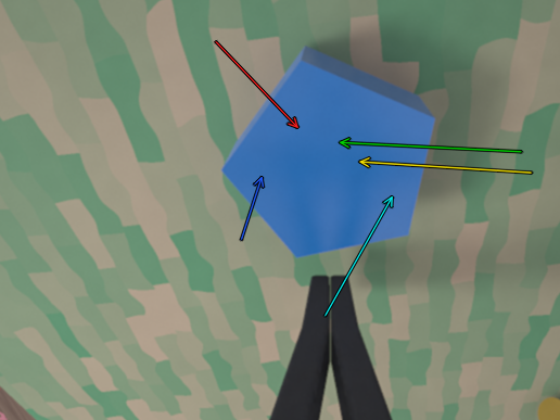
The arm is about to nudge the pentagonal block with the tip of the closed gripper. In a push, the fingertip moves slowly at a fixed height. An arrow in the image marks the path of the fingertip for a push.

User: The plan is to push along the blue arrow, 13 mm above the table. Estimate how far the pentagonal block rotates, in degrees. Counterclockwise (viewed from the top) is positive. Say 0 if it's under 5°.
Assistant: -26
